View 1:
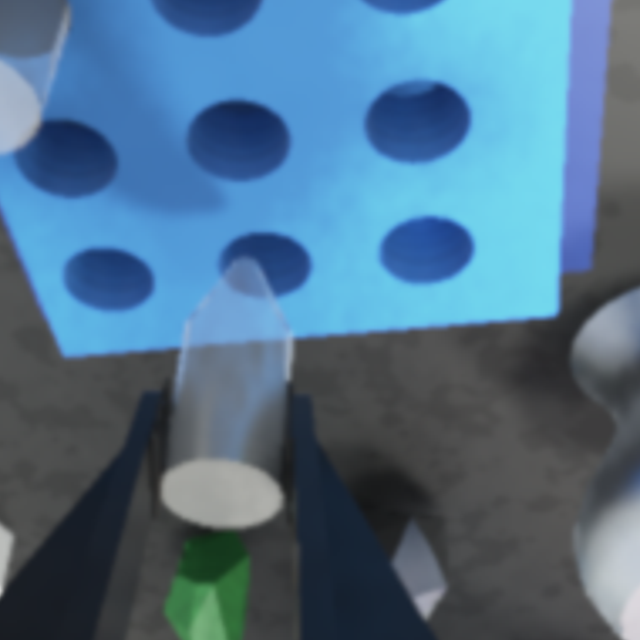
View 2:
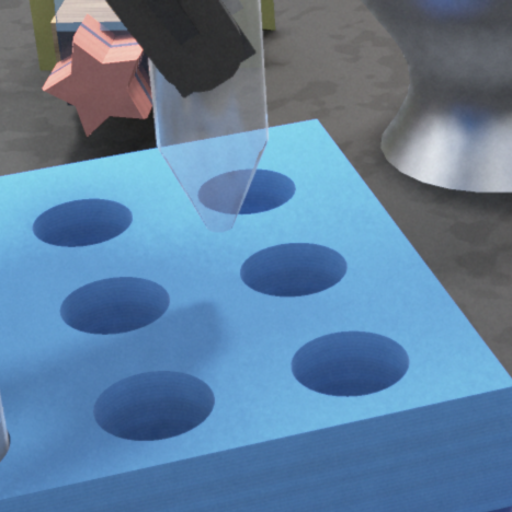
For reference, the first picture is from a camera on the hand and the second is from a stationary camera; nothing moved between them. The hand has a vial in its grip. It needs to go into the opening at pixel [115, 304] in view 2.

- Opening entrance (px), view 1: [238, 141]
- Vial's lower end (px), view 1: [245, 266]
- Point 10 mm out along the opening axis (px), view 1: [236, 182]
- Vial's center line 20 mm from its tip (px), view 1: [235, 362]
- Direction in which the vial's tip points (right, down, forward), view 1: [0.06, -0.65, 0.75]
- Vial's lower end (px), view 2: [219, 225]
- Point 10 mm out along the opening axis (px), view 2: [107, 248]
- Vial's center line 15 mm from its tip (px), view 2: [212, 138]
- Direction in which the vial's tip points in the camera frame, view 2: [0.05, 0.83, 0.56]
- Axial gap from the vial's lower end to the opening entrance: 10.9 mm
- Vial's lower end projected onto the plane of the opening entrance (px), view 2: [225, 286]
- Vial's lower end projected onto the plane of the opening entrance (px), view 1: [247, 220]
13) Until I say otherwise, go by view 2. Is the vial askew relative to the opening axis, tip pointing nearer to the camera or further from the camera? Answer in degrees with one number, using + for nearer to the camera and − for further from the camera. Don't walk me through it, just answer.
-3
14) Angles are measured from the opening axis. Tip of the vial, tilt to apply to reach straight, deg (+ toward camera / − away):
3°
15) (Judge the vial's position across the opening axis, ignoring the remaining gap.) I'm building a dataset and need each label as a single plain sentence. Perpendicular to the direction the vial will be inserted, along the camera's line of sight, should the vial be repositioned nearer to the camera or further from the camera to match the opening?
It should be repositioned nearer to the camera.
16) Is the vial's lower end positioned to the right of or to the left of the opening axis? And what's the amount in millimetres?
Right, 17.4 mm
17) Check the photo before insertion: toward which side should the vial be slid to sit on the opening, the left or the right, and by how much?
The left, 17.4 mm
